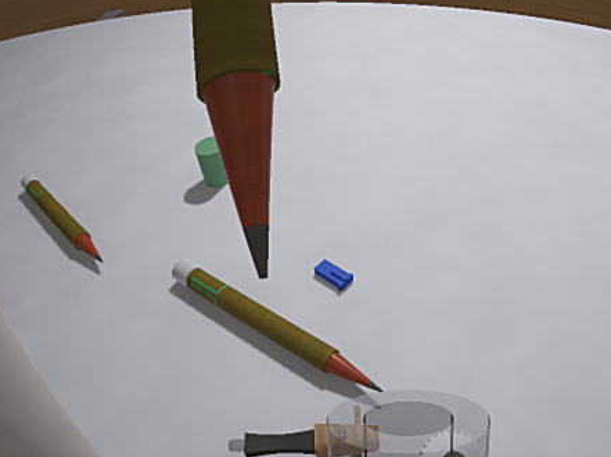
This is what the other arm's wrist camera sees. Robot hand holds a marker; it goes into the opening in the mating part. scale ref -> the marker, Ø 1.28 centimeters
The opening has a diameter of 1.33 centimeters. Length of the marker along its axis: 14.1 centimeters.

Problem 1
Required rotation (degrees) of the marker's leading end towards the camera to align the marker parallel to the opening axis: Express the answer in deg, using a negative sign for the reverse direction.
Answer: -15
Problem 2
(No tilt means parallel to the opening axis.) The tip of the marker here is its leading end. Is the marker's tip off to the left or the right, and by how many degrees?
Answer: The right, 8°
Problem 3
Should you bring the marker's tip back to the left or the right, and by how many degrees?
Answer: The left, 8°
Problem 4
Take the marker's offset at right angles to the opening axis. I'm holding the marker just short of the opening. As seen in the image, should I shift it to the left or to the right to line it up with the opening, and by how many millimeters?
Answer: To the right, 20.0 mm
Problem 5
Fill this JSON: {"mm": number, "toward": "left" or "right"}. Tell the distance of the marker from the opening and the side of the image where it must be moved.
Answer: {"mm": 20.0, "toward": "right"}
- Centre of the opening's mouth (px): x=408, y=417
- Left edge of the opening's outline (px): x=363, y=419
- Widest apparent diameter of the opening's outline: 90 px
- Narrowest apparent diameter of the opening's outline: 35 px
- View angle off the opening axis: 67 degrees
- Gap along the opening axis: 21.0 mm
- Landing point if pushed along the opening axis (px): x=274, y=418
